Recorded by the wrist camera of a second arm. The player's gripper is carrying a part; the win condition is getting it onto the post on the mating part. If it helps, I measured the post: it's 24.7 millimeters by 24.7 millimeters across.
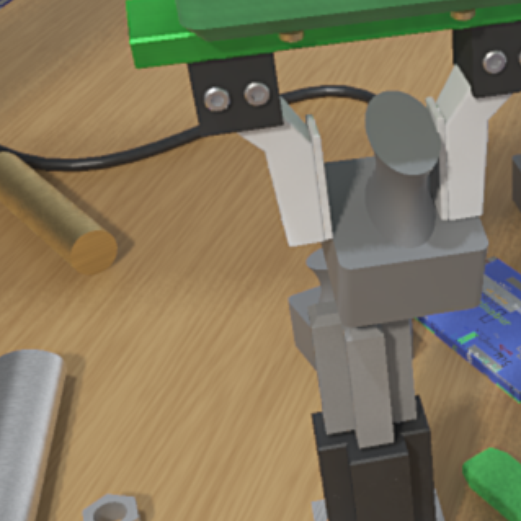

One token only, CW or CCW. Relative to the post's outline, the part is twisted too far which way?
CCW
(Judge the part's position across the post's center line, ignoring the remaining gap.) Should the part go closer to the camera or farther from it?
Closer
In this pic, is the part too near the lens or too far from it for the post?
Too far
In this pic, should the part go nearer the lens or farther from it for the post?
Nearer
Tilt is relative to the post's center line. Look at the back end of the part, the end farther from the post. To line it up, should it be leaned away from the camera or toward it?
Away
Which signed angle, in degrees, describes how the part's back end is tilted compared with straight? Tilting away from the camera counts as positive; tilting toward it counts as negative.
-14°
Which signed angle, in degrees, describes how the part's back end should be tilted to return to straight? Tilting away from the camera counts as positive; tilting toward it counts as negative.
+14°
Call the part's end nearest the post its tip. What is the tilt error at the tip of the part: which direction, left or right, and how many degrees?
Left, 4°
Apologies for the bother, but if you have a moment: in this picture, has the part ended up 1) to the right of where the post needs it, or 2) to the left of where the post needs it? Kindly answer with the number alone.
1
